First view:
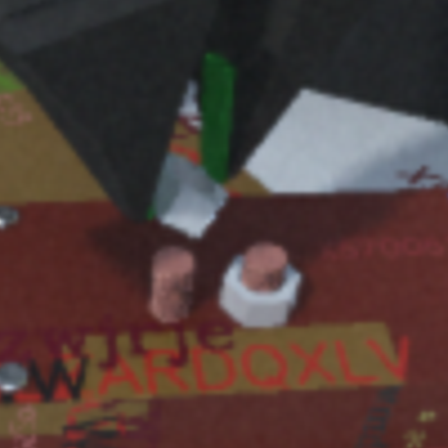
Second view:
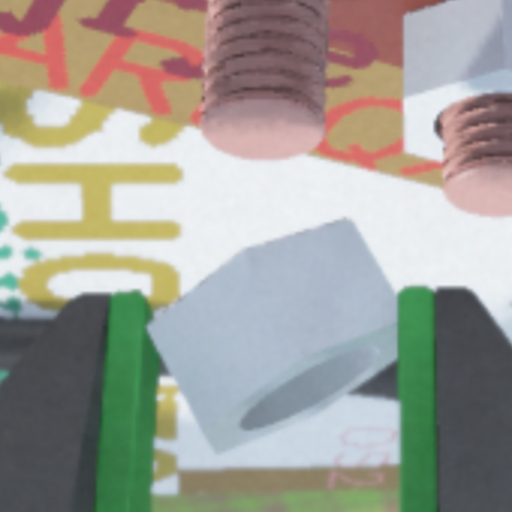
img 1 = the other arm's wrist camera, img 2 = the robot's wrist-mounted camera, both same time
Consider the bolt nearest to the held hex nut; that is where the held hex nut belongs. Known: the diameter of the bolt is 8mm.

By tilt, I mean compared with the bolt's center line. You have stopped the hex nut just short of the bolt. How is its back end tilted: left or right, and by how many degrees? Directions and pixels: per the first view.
Right, 26°
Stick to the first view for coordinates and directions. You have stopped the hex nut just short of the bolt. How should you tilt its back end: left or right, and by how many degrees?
Left, 26°
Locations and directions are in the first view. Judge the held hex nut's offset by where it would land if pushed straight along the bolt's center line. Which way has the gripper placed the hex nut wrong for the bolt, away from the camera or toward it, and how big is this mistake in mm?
Away from the camera, 1.0 mm.
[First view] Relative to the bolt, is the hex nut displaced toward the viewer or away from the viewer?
Away from the viewer
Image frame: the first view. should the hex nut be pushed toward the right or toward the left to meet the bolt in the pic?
toward the right
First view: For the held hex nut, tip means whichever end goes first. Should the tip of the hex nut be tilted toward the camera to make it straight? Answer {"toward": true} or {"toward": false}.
{"toward": false}
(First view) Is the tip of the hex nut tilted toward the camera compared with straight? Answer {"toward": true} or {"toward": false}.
{"toward": true}
